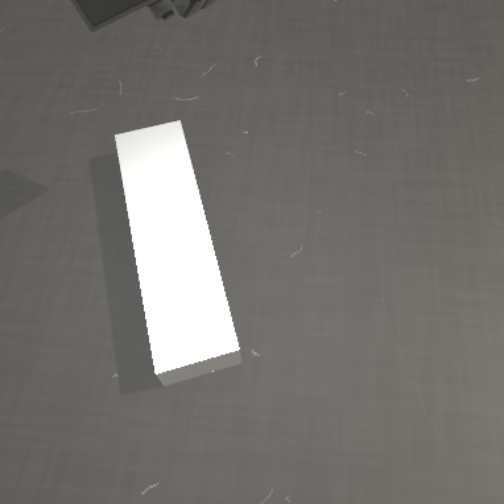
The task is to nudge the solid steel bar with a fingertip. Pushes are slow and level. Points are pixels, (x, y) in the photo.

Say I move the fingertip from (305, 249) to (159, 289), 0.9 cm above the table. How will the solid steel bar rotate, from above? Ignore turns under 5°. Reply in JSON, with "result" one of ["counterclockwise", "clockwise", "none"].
{"result": "clockwise"}
